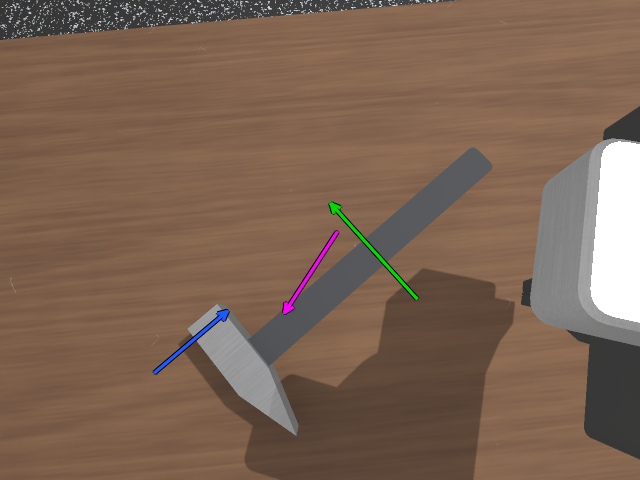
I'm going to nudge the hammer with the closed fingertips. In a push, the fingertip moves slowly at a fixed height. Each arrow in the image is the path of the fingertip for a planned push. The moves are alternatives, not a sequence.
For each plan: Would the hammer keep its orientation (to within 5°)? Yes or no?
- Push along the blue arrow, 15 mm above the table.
No
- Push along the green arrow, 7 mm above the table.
No
